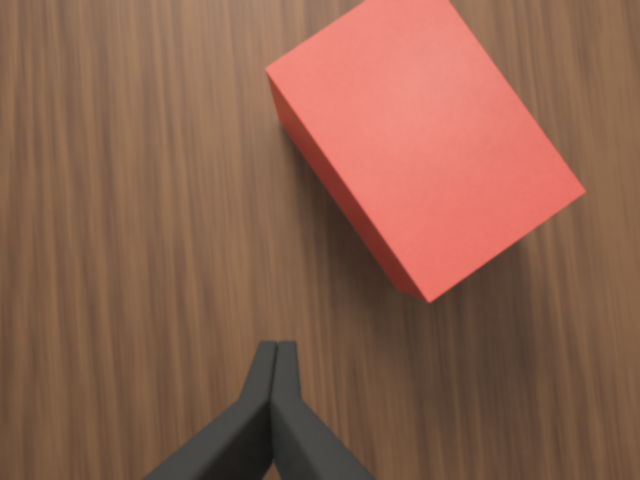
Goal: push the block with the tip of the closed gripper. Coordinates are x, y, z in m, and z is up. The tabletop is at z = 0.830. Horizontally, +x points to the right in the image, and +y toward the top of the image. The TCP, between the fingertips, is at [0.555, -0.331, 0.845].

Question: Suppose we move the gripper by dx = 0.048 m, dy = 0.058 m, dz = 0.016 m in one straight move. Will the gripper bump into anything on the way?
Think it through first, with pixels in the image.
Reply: Path of the gripper's tip: [279, 371] to [472, 147]
Height above the table: 0.015 m to 0.031 m
After 0.034 m, a finger hits the block at [380, 243].
Answer: Yes.
